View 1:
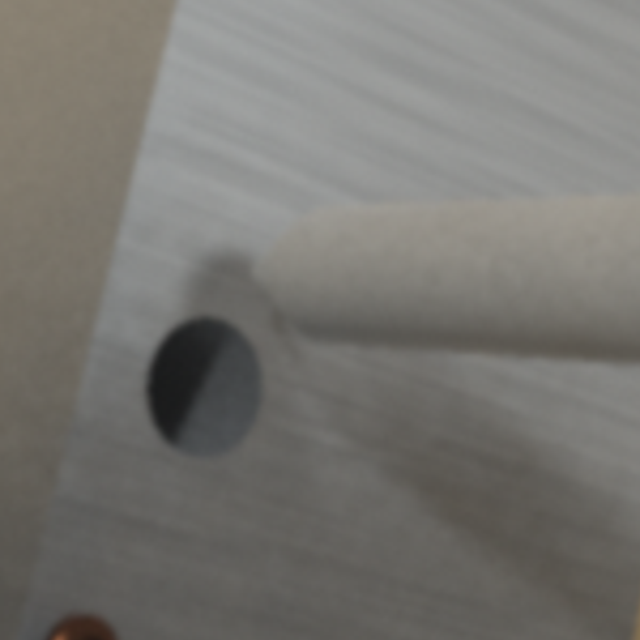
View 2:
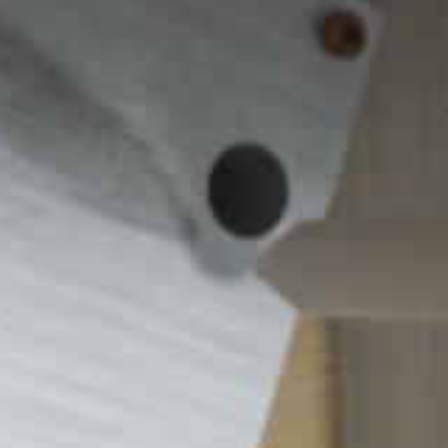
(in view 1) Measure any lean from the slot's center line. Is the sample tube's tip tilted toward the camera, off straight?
No.

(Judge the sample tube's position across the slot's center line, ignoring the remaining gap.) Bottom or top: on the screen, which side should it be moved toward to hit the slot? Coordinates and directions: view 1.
bottom

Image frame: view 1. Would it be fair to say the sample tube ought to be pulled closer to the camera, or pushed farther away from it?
pulled
